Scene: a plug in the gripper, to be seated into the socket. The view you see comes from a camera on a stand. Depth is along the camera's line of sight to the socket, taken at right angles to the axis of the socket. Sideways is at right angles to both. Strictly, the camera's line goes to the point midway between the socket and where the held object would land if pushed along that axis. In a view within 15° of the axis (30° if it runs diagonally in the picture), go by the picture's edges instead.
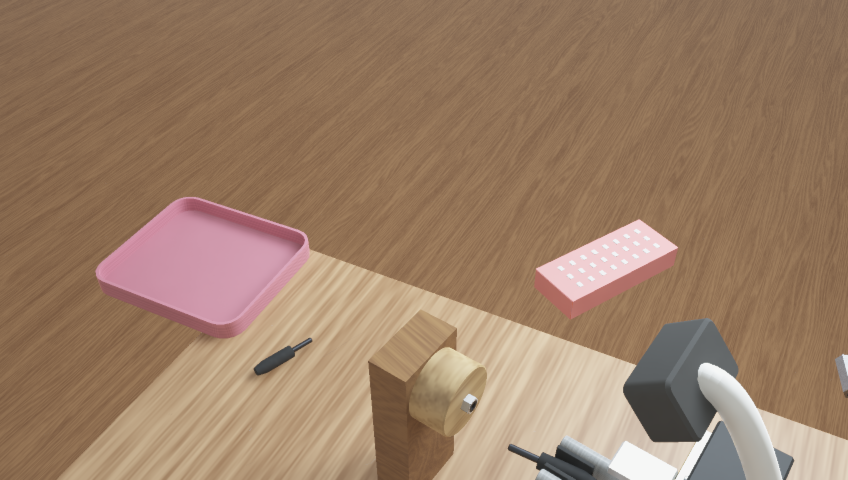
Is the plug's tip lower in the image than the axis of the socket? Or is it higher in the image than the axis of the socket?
lower
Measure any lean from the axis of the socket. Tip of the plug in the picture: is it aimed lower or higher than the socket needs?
lower
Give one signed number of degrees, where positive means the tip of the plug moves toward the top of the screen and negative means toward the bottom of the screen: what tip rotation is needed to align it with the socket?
5
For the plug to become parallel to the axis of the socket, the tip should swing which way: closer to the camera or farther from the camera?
farther
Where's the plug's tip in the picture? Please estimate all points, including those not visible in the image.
[508, 446]
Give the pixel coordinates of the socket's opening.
[473, 406]
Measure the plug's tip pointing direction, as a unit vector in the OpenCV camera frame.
[-0.87, -0.32, 0.37]
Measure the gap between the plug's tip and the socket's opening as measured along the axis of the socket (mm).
27.0
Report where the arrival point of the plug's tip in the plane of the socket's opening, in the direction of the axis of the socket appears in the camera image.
[467, 422]
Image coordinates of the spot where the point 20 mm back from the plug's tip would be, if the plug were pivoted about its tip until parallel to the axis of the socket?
[541, 465]
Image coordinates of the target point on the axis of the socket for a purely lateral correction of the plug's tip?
[515, 429]
